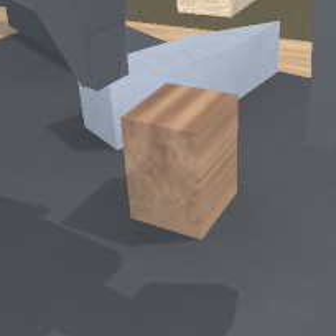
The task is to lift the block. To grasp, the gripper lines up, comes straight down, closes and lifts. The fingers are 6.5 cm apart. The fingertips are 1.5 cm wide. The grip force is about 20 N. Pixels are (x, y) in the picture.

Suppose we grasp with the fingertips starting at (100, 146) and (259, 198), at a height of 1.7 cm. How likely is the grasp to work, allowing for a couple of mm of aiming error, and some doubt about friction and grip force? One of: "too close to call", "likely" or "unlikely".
likely
